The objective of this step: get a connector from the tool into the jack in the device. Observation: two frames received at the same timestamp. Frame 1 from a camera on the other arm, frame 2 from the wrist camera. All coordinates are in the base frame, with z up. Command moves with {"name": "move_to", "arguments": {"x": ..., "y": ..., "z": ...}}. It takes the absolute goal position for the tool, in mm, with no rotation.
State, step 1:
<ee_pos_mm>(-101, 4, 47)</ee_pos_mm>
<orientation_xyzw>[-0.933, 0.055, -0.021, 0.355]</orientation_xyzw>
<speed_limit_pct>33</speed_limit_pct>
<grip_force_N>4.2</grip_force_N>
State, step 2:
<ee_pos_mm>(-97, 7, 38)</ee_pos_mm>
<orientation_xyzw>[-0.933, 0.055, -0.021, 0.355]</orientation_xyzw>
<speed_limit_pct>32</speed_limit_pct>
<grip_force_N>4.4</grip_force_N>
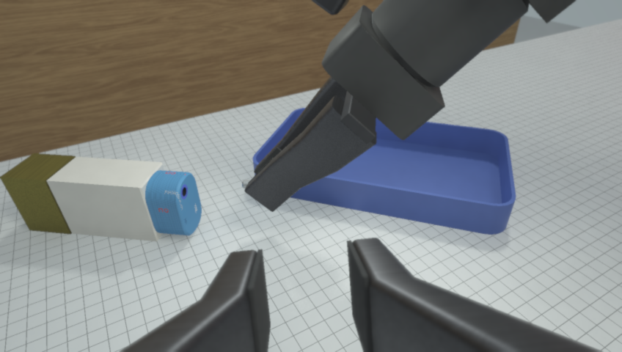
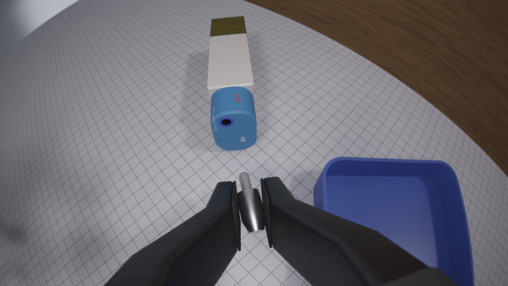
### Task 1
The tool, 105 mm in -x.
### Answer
{"name": "move_to", "arguments": {"x": -202, "y": 7, "z": 38}}
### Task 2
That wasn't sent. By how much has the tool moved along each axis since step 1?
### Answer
(4, 3, -9)
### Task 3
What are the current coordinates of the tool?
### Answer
(-97, 7, 38)
